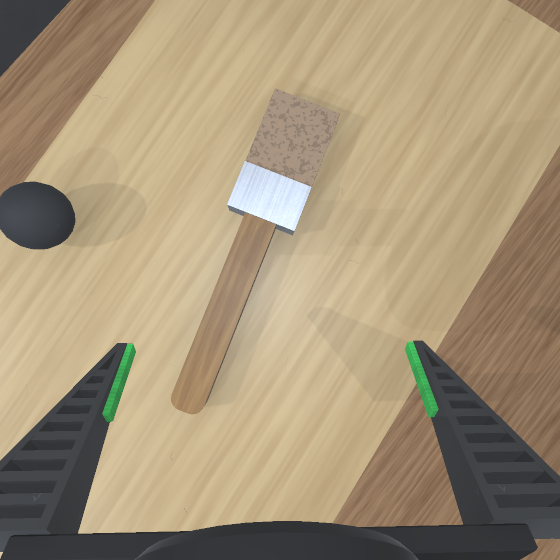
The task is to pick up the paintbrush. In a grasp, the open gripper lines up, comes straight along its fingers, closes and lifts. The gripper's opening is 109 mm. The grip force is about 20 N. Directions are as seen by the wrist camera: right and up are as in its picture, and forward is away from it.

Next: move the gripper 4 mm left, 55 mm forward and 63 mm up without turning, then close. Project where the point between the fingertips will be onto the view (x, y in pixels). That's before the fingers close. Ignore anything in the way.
[267, 214]

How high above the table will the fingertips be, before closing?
9 mm

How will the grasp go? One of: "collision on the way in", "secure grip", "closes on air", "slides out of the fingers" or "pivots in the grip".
secure grip
